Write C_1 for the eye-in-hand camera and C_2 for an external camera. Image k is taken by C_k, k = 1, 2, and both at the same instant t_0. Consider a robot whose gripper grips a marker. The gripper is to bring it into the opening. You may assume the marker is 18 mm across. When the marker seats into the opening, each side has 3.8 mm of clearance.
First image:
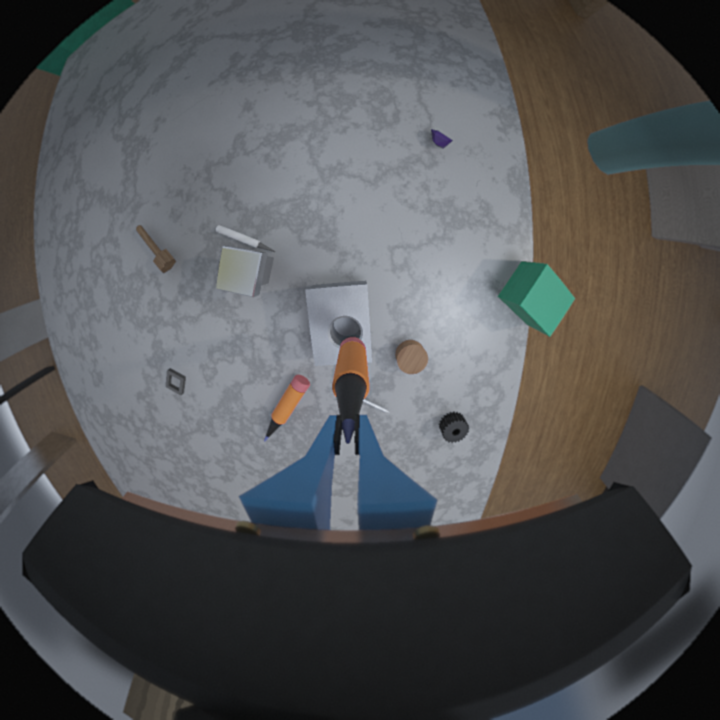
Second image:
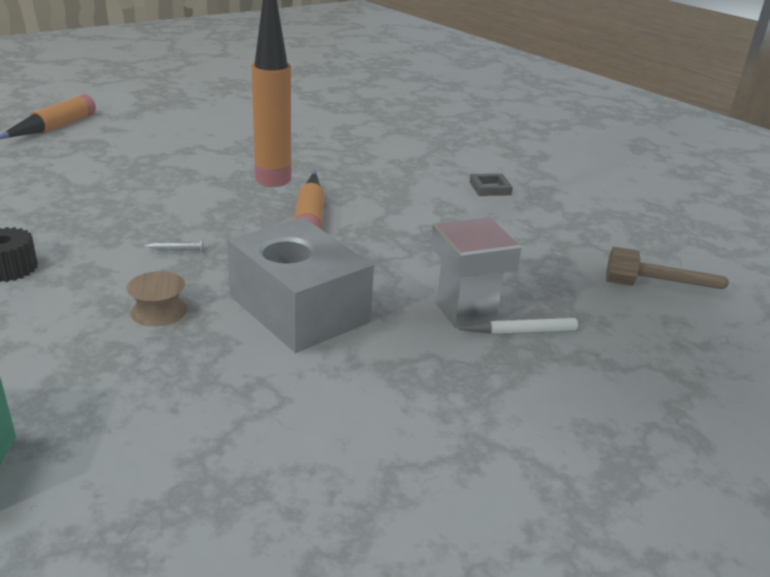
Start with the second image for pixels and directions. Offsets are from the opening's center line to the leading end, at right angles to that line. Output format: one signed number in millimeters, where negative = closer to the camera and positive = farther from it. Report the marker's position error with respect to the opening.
-4
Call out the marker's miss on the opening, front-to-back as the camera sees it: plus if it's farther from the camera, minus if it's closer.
-4 mm
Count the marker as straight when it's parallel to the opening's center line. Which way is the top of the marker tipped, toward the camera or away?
toward
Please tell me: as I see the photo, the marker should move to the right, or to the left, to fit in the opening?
To the right
